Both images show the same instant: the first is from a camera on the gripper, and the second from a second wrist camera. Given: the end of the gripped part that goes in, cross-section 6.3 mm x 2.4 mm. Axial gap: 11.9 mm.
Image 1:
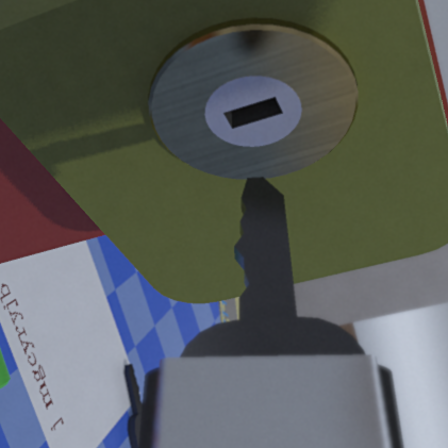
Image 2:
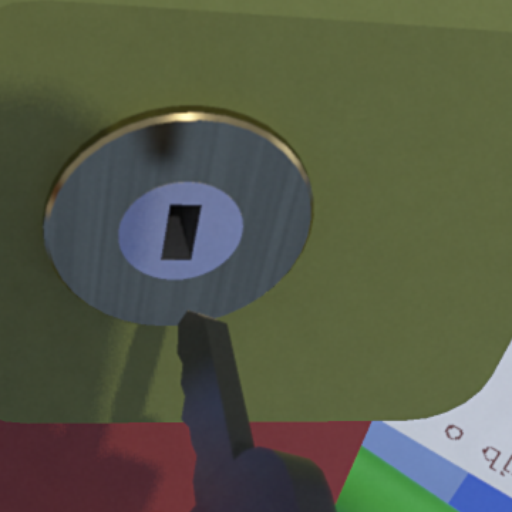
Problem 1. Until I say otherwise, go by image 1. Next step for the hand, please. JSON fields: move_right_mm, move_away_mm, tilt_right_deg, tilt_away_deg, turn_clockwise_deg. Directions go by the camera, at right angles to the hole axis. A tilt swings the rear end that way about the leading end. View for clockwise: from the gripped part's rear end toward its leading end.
{"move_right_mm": 0.2, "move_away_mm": 0.2, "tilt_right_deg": -2, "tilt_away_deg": 1, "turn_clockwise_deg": -21}
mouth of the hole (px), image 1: [253, 112]
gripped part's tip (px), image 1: [255, 183]
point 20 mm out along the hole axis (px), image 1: [259, 239]
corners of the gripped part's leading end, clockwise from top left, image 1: [247, 177], [263, 176], [262, 190], [247, 190]
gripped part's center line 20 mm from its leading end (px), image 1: [267, 328]
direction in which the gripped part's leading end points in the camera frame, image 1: [-0.04, -0.84, 0.53]
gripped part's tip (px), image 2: [193, 320]
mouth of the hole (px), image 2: [180, 232]
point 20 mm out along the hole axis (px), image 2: [209, 386]
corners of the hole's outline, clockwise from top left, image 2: [169, 203], [202, 204], [191, 260], [160, 259]
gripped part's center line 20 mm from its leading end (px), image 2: [227, 494]
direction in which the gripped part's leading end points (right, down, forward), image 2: [-0.13, -0.77, 0.62]
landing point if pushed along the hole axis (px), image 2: [177, 233]
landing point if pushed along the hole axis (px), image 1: [251, 111]
